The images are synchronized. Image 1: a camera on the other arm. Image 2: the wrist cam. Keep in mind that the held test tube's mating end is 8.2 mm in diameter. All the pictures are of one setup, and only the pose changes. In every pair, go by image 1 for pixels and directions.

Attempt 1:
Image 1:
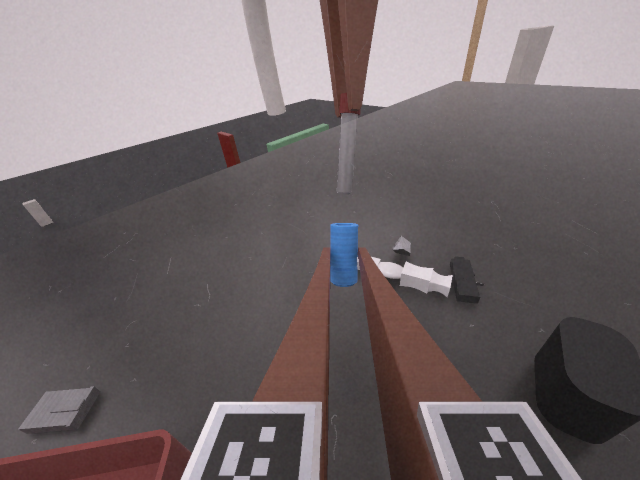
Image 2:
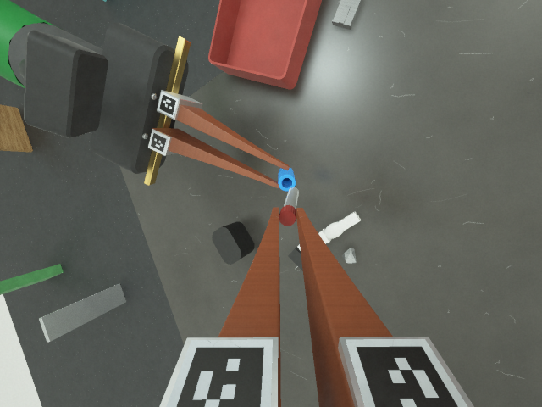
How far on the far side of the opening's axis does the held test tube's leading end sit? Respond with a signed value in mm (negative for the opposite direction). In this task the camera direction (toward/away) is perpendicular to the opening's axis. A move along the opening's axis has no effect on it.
5.2

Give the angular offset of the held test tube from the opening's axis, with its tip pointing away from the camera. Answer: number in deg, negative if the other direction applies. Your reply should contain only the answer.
7
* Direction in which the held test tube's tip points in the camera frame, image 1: [-0.06, 0.95, 0.30]

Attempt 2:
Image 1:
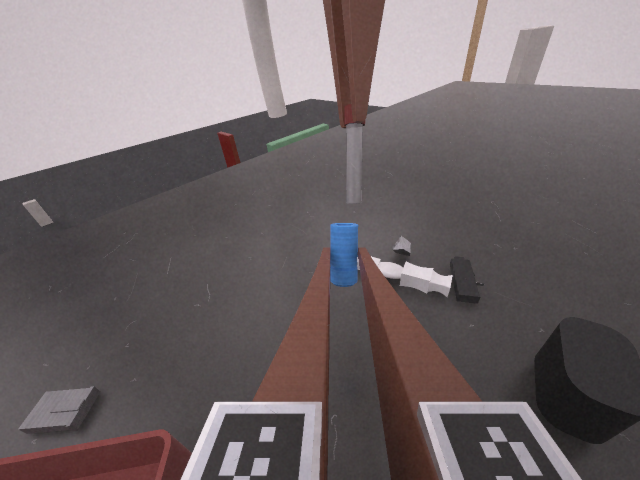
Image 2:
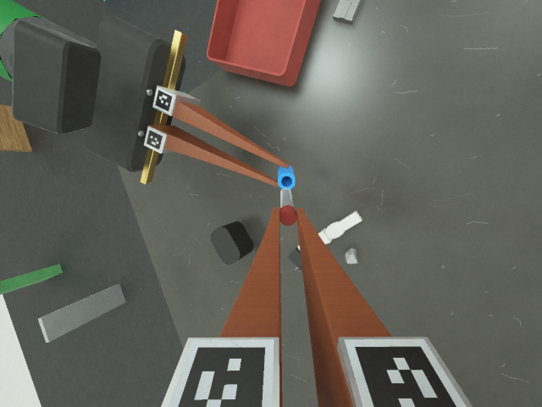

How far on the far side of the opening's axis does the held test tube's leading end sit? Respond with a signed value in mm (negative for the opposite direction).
1.4

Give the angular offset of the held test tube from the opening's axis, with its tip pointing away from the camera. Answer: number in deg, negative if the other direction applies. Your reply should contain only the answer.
0
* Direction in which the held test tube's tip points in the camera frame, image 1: [0.00, 0.98, 0.18]

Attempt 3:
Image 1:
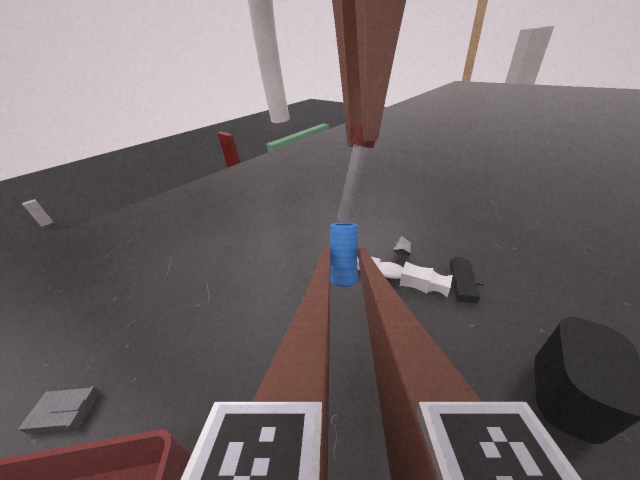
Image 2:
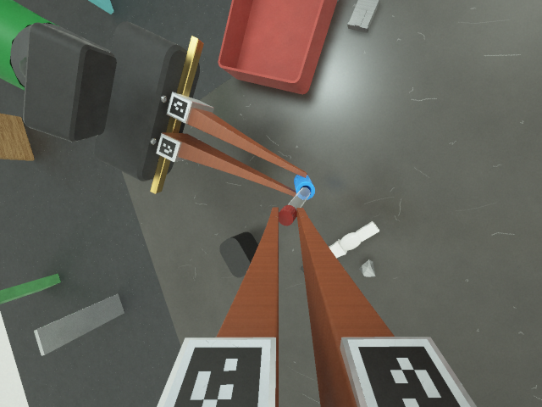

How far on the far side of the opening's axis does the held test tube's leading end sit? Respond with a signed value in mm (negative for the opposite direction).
-0.4

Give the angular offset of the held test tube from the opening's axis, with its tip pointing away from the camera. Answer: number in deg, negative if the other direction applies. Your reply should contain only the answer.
17
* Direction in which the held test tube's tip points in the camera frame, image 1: [-0.19, 0.86, 0.47]

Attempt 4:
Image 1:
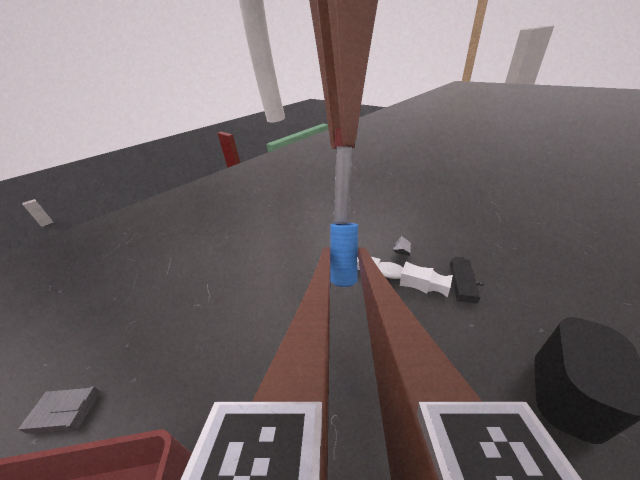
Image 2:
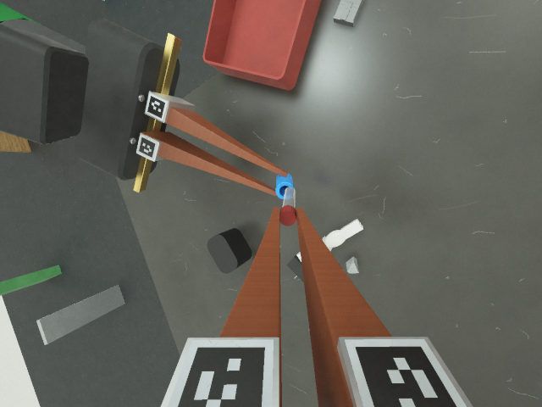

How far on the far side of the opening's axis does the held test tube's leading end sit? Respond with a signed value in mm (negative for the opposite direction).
3.4

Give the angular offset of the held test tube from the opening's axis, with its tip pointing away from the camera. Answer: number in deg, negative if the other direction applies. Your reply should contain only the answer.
4
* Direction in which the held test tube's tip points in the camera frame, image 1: [-0.04, 0.97, 0.24]

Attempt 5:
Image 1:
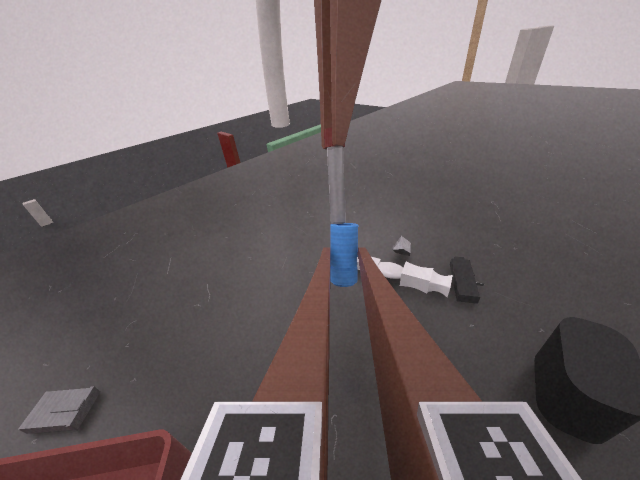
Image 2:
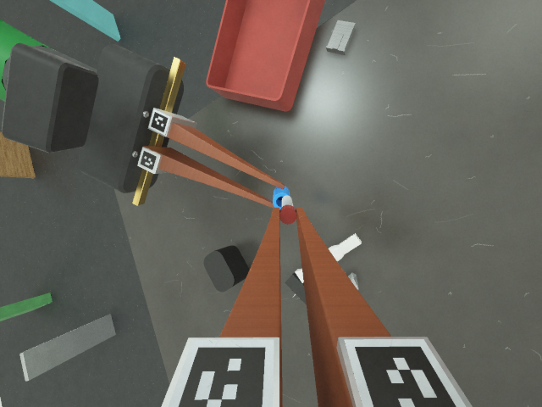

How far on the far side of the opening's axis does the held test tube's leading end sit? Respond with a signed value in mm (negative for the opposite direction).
2.9

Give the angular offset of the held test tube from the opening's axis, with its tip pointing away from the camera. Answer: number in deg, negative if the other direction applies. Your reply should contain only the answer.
3
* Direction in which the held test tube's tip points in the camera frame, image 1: [0.05, 0.97, 0.22]

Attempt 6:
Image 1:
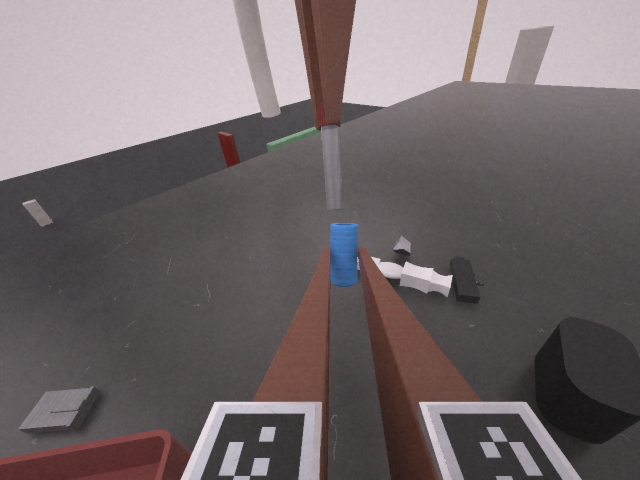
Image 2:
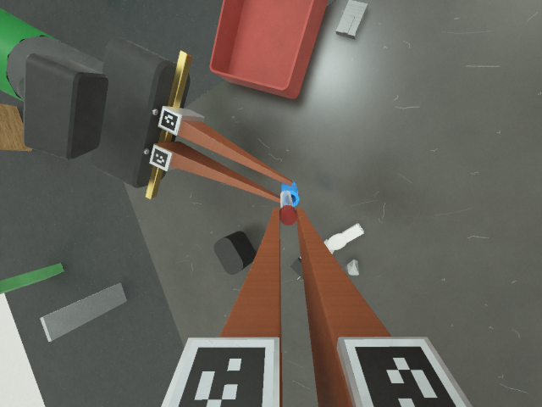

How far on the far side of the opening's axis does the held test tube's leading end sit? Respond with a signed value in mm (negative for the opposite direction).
-7.0

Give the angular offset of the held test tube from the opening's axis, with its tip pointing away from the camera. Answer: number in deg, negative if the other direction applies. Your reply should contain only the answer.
2
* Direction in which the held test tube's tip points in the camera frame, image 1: [0.07, 0.98, 0.21]
